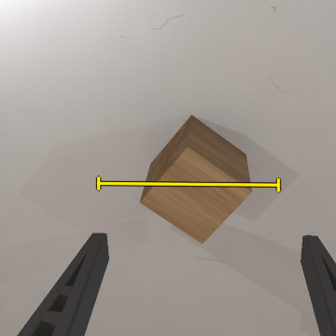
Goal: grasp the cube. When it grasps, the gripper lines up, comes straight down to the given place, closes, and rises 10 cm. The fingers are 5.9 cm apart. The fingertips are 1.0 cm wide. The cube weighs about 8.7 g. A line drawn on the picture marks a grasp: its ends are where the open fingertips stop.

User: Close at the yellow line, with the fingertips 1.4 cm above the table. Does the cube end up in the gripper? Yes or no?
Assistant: Yes
